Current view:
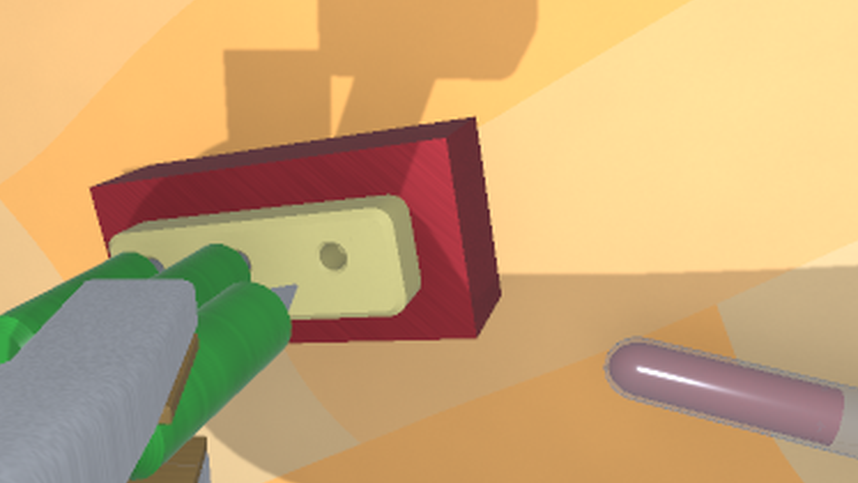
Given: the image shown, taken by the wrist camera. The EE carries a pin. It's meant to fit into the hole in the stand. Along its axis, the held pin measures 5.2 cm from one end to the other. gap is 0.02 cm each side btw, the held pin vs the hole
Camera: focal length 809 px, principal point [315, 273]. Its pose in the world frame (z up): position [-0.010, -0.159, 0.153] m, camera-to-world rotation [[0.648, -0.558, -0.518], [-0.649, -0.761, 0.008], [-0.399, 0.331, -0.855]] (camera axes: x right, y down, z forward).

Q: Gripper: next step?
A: It's lined up and straight, so slide it straight in.
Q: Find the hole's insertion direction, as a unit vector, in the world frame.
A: [0.00, 0.00, -1.00]
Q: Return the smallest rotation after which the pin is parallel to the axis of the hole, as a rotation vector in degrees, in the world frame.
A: [0, 0, 0]
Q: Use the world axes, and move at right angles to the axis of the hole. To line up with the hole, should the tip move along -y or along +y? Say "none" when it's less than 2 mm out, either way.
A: none
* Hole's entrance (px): [331, 258]
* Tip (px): [295, 286]
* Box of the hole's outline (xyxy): [318, 244, 344, 271]
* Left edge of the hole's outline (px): [317, 256]
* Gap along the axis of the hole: 15.6 mm
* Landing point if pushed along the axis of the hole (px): [330, 257]
